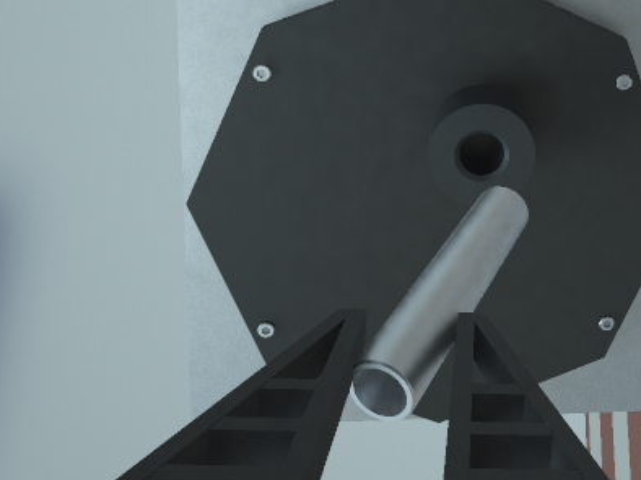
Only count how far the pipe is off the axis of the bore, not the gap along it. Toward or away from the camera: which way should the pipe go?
Away from the camera

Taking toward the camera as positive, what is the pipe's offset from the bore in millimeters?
1.4 mm

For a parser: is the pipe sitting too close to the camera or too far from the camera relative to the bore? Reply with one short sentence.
It is too close to the camera.

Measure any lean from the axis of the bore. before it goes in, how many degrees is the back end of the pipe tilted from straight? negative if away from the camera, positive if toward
-7.4°

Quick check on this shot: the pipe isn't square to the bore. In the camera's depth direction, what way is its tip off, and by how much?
Toward the camera, 7.4°

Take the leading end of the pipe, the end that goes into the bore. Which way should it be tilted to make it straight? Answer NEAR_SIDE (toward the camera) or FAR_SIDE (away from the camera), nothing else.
FAR_SIDE

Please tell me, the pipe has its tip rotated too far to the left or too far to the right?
Too far to the right.

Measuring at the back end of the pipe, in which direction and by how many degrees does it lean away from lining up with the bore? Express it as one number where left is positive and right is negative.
+23.9°

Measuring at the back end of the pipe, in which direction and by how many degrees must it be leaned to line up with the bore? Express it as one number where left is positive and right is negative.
-23.9°

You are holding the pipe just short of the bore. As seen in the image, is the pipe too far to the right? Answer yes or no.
Yes

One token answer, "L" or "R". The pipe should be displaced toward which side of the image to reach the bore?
L

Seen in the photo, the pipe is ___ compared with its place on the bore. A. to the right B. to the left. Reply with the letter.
A
